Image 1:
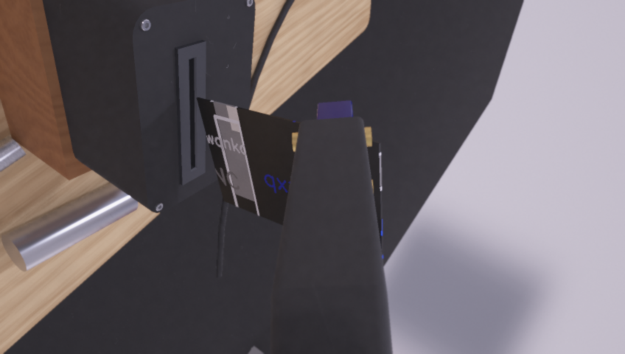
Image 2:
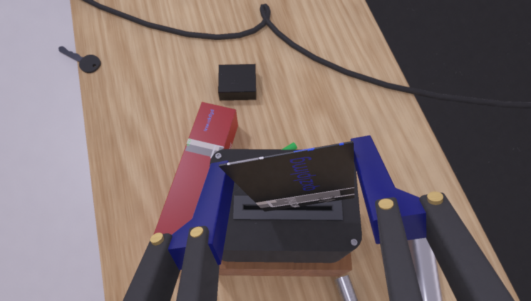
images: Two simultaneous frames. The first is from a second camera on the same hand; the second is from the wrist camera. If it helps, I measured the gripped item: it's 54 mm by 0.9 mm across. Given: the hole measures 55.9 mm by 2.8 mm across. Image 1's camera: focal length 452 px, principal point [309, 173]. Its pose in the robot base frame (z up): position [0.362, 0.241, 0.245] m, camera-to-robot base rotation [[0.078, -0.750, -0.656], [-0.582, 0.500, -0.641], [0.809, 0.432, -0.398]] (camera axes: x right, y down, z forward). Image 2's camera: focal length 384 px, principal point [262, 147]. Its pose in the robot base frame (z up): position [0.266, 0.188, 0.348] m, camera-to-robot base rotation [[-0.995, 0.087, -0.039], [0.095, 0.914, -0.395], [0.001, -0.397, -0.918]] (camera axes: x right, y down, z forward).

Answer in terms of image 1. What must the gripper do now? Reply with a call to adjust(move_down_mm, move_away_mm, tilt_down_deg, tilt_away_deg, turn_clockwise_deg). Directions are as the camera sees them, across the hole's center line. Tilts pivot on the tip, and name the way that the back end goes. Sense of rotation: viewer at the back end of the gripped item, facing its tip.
adjust(-9.4, -6.8, 8, 10, 6)
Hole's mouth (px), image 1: [193, 118]
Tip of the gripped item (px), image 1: [211, 152]
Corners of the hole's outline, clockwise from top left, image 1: [189, 60], [195, 58], [196, 167], [191, 170]
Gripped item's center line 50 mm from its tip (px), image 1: [299, 182]
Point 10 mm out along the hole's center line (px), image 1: [209, 127]
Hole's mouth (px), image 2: [287, 207]
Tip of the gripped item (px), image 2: [308, 204]
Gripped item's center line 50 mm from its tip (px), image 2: [296, 180]
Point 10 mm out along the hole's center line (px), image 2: [288, 203]
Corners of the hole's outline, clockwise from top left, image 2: [243, 204], [332, 205], [332, 210], [243, 209]
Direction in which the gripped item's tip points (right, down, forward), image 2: [0.22, 0.36, 0.91]
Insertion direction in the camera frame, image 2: [0.00, 0.40, 0.92]
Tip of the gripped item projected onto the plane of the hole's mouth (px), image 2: [306, 209]
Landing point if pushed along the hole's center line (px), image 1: [191, 141]
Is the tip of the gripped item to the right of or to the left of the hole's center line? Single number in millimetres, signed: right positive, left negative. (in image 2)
11.3
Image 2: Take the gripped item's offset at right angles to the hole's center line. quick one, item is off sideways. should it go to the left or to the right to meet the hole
to the left
